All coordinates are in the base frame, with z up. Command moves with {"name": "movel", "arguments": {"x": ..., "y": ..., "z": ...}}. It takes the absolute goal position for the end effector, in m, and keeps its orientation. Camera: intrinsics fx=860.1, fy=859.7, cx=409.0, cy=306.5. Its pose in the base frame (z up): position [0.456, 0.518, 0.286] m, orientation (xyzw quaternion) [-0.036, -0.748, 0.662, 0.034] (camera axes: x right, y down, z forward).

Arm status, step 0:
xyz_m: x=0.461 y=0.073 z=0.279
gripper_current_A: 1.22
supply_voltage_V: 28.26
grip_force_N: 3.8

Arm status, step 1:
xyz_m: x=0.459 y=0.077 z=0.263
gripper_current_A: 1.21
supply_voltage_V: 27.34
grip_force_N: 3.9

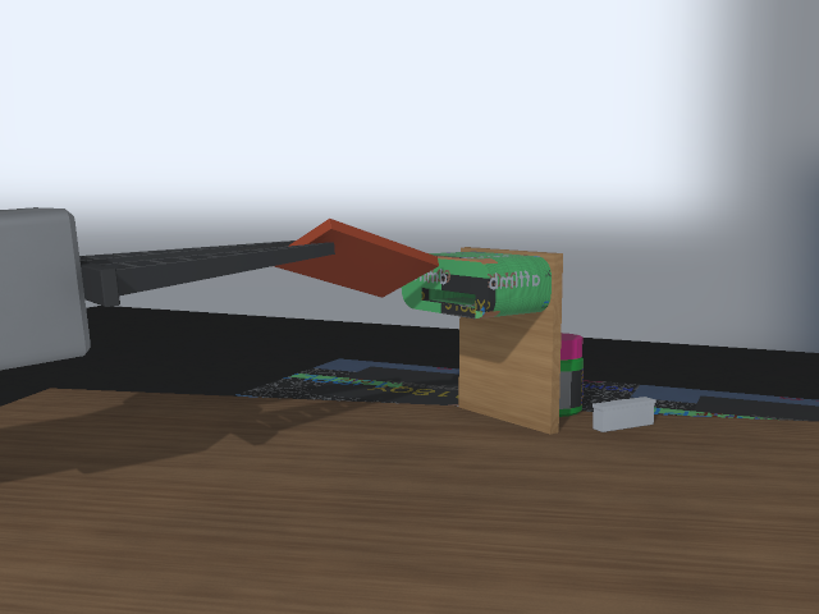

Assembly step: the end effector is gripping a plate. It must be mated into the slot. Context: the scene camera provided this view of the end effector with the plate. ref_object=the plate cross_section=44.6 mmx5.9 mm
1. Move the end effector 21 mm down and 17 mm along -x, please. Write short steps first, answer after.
Now at x=0.459 y=0.077 z=0.263
Move by x=-0.017 y=0.000 z=-0.021
x: 0.459 - 0.017 = 0.442
y: 0.077 + 0.000 = 0.077
z: 0.263 - 0.021 = 0.242
=> {"name": "movel", "arguments": {"x": 0.442, "y": 0.077, "z": 0.242}}
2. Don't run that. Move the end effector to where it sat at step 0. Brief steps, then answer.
Now at x=0.459 y=0.077 z=0.263
Move by x=0.002 y=-0.004 z=0.016
x: 0.459 + 0.002 = 0.461
y: 0.077 - 0.004 = 0.073
z: 0.263 + 0.016 = 0.279
=> {"name": "movel", "arguments": {"x": 0.461, "y": 0.073, "z": 0.279}}
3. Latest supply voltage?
27.34 V
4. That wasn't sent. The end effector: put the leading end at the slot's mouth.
{"name": "movel", "arguments": {"x": 0.438, "y": 0.082, "z": 0.252}}
